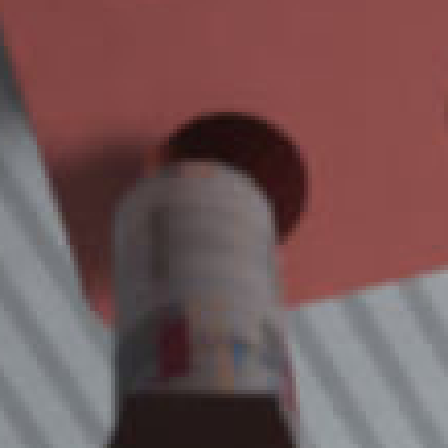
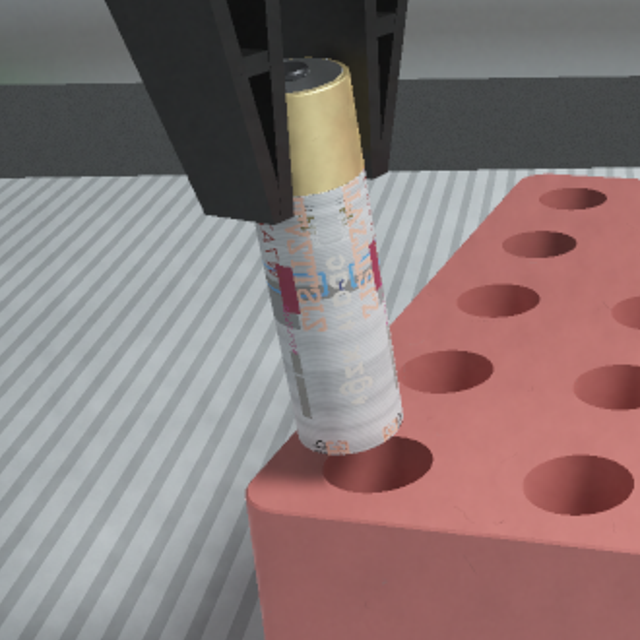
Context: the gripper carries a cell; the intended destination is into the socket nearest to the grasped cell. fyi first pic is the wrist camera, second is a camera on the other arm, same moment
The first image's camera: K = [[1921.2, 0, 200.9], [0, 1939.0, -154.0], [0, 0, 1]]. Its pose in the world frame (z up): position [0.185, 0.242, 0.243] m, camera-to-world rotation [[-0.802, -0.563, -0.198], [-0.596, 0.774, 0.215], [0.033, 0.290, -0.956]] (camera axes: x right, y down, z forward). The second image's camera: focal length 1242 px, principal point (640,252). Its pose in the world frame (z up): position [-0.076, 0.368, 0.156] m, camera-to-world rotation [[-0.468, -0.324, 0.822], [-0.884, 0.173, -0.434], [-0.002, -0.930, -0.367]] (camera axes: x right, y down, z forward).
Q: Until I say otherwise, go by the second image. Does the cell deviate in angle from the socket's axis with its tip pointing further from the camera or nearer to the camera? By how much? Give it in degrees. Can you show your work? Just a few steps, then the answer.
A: If it were straight, the cell would be seen about 61° from end-on
It's seen about 56° from end-on
Its back end leans 61 - 56 = 5° nearer to the camera, so its tip points further from the camera
Answer: 5° further
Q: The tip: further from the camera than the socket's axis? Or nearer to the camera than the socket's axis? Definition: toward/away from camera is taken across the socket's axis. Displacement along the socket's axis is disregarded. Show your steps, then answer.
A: The second image: tip at (351,425), socket at (378,463)
The first image: tip at (192,228), socket at (226,188)
Let g be the gap along the axis, d the offset away from the second image's camera, and s the offset to the right in the second image
s ≈ -4.0 mm
In the second image it looks 7.2 mm out along the axis: 0.86 g + 0.51 d + 0.01 s = 7.2
In the first image it looks 4.1 mm out along the axis: 0.45 g - 0.73 d - 0.5 s = 4.1
Solving: g = 7.4 mm, d = 1.7 mm
Answer: Further
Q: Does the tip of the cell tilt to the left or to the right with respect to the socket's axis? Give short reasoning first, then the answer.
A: Tip at (351,425)
50 mm back along its center line: (304,165)
If it were straight, that would be at (324,153)
The difference has a component of 20.5 px to the left
At about 6.45 px/mm, that's 20.5 / 6.45 = 3.2 mm
Its back end leans asin(3.2 / 50) = 4° that way, so its tip points to the right
Answer: Right
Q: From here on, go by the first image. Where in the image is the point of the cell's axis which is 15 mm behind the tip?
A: (198,310)
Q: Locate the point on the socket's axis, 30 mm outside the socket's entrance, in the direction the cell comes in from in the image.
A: (240,323)
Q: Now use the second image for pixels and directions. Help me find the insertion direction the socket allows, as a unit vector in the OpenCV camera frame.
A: [0.00, 0.93, 0.37]
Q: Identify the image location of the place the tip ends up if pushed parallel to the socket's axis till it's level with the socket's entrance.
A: (354,461)
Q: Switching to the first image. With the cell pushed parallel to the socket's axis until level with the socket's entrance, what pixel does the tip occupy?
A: (190,198)
